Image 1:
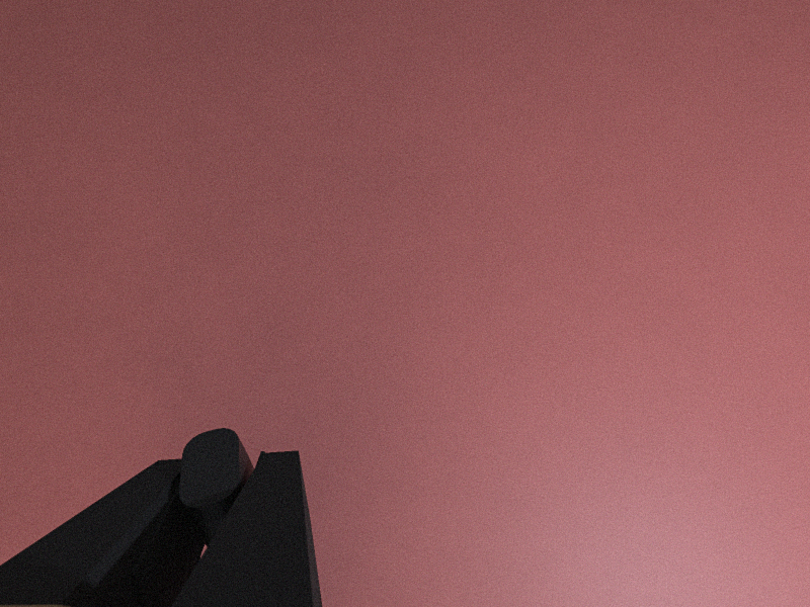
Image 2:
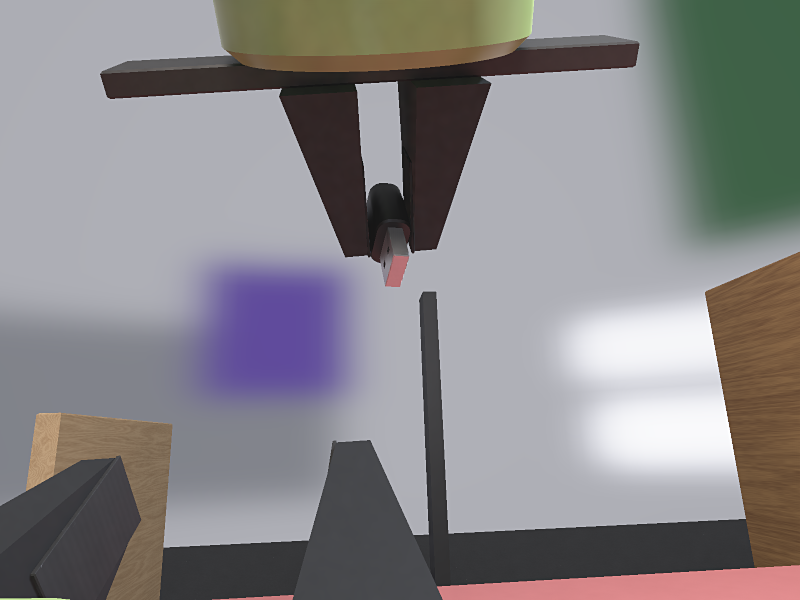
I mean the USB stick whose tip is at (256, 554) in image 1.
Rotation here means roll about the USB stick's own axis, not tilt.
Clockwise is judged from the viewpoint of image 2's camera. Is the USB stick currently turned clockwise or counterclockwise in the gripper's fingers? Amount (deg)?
clockwise, 13°
